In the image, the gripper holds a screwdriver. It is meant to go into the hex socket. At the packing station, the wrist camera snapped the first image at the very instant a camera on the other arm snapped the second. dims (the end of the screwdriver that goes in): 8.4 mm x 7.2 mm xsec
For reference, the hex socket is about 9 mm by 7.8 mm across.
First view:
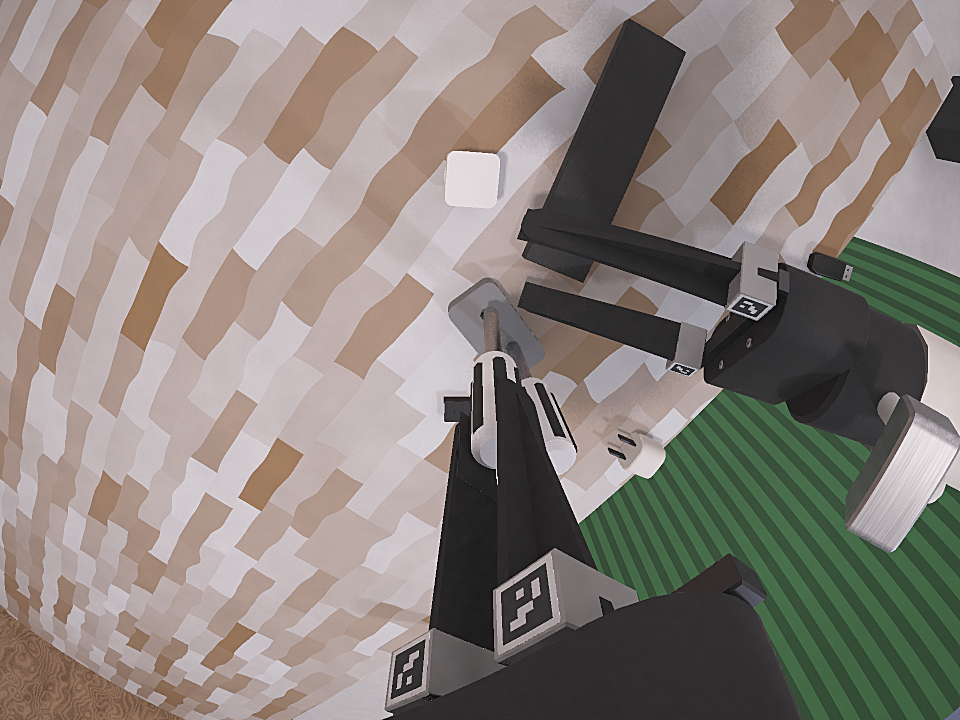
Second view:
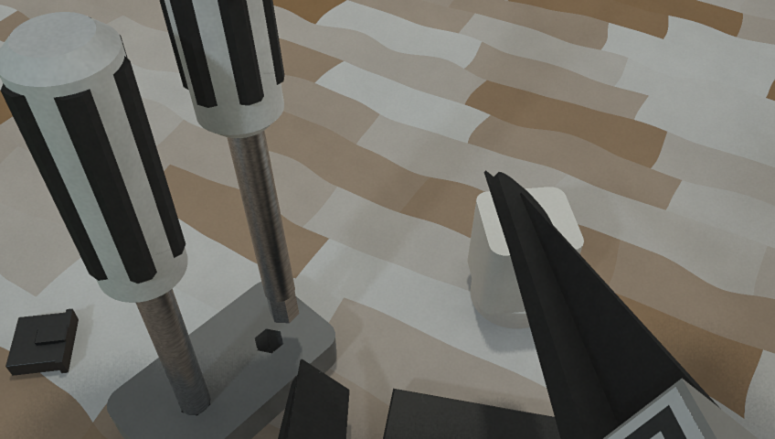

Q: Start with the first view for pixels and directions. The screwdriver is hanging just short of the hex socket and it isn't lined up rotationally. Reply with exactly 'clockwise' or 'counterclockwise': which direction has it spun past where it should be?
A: counterclockwise
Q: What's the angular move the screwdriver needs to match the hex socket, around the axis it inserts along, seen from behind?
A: 7 degrees clockwise
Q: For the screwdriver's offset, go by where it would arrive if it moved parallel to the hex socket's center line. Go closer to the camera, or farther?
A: Farther.
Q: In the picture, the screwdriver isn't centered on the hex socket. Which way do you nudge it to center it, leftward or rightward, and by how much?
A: Leftward, 2 mm
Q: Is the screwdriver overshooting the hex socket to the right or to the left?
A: right
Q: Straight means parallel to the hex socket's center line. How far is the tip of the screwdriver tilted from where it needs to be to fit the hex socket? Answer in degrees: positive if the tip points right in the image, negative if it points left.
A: +5°
